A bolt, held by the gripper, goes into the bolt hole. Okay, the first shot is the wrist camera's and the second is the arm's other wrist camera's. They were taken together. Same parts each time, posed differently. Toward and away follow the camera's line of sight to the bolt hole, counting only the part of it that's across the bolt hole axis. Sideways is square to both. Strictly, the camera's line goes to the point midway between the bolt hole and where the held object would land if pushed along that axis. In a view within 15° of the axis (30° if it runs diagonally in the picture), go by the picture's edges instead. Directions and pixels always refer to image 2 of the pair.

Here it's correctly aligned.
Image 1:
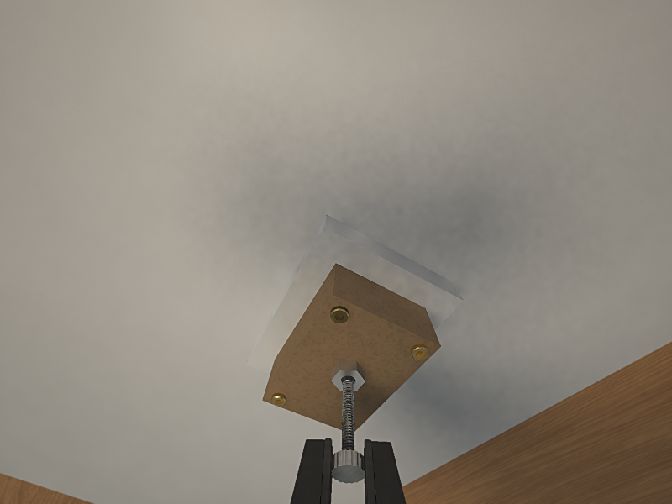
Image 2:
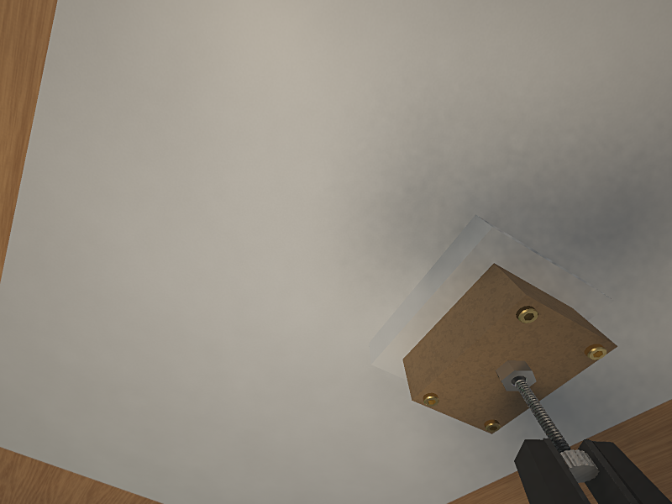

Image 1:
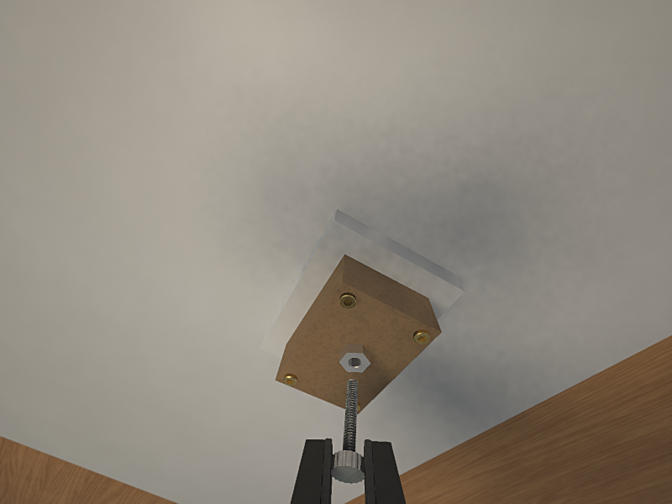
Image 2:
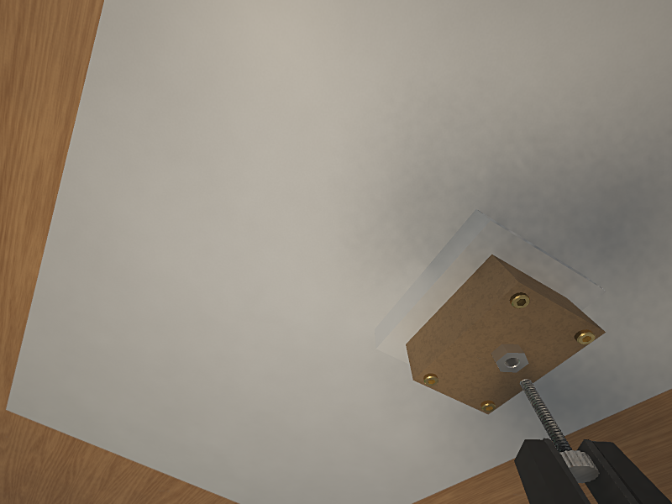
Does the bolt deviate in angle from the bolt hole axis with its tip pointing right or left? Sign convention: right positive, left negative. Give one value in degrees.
2
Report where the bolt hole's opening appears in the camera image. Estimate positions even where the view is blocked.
[512, 362]
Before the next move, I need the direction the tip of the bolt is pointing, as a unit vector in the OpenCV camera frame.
[0.10, -0.47, 0.88]

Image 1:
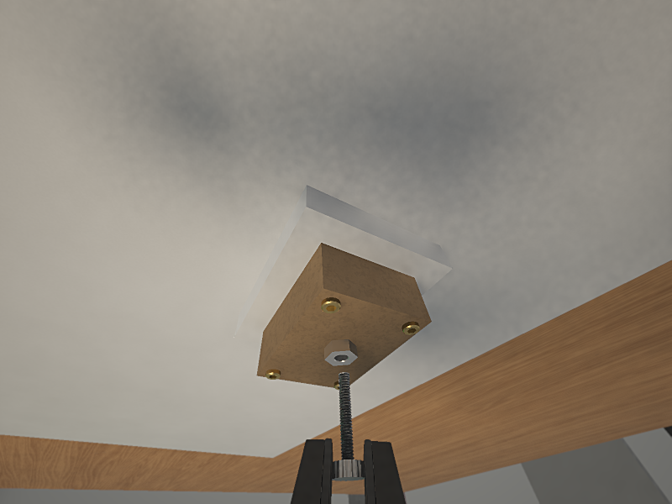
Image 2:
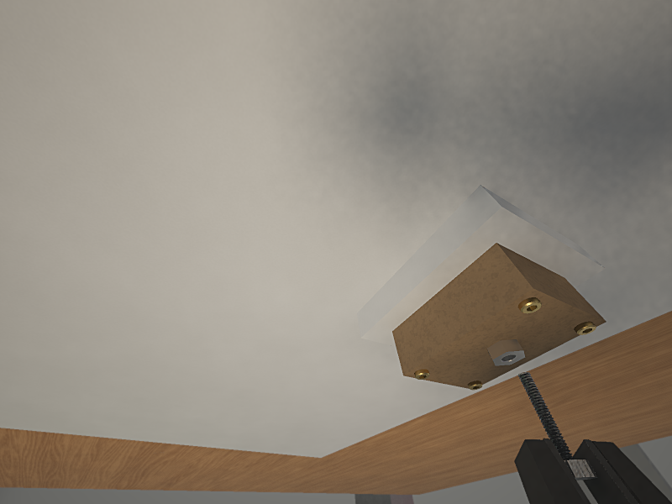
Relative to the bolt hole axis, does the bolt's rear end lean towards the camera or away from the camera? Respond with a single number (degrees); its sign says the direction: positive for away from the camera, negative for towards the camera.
1
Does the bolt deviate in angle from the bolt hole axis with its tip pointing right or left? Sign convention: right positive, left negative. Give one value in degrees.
4
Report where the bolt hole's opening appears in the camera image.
[509, 358]
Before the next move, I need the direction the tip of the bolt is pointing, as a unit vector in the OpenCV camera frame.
[-0.02, -0.70, 0.71]

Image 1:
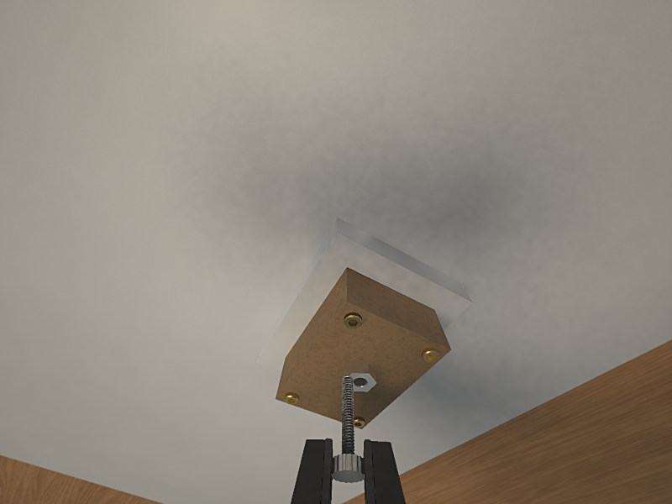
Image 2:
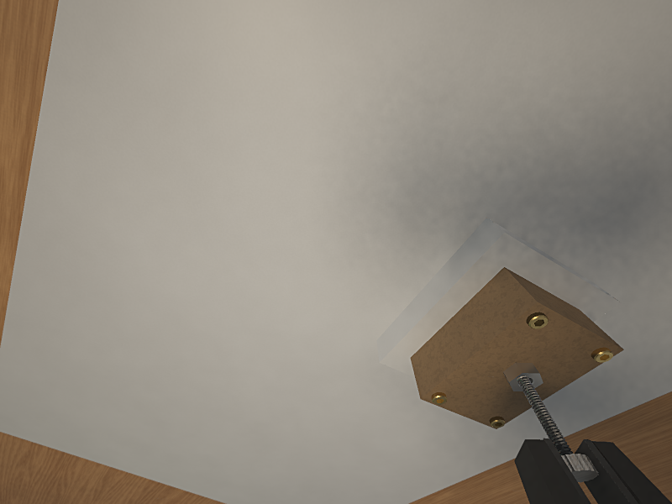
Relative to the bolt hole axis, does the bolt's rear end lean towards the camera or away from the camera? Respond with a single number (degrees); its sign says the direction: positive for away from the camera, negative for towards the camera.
4
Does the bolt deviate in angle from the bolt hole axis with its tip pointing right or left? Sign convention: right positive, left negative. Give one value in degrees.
2
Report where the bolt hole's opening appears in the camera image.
[526, 382]
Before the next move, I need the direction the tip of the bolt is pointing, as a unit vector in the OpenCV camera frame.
[0.03, -0.55, 0.83]
